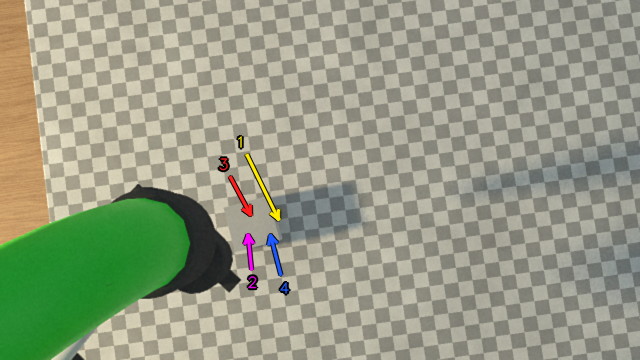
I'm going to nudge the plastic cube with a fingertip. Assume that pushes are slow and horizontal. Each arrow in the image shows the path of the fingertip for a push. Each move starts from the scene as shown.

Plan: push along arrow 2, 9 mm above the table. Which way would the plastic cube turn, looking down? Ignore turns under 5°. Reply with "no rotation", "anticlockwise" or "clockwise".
clockwise

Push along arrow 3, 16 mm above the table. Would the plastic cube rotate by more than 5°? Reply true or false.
false
